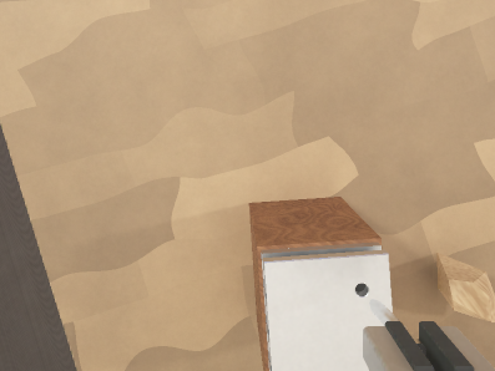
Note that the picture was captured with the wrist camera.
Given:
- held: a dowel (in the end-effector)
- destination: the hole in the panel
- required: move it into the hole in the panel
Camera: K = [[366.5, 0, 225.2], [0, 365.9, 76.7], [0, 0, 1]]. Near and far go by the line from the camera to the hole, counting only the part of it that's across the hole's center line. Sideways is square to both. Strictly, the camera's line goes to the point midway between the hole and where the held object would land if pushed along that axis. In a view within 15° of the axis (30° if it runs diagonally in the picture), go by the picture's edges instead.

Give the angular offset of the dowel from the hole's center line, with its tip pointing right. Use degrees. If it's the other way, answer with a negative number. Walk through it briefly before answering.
Tip at [373, 303]
10 mm back along its center line: [387, 318]
If it were straight, that would be at [384, 320]
The difference has a component of 3.6 px right
At about 2.76 px/mm, that's 3.6 / 2.76 = 1.3 mm
Its rear end leans asin(1.3 / 10) = 7° that way, so its tip points left
Answer: -7

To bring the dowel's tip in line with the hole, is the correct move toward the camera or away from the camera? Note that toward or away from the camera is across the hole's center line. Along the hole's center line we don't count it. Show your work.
Tip at [373, 303], hole at [362, 290]
Gap along the axis ≈ 11.6 mm
Pushed straight in, it lands at [362, 286]
Its miss has a component of 3.3 px toward the camera
Scale that way ≈ 2.39 px/mm
Offset = 3.3 / 2.39 = 1.4 mm
Answer: away

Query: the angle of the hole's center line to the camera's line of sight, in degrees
34 deg

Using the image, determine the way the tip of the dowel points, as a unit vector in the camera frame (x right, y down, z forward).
[-0.12, 0.05, 0.99]

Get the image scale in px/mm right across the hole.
2.4
